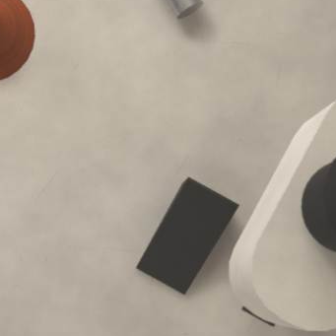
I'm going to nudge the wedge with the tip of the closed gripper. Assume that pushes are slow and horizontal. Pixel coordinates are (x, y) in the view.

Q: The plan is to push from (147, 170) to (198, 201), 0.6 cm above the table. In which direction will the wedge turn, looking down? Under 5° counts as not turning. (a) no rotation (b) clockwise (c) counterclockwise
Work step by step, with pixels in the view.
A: In the view, it goes mostly right.
The center of mass is at (191, 225).
The push's line passes above the center of mass.
Pushing right, above the center of mass, turns it clockwise.
Answer: b
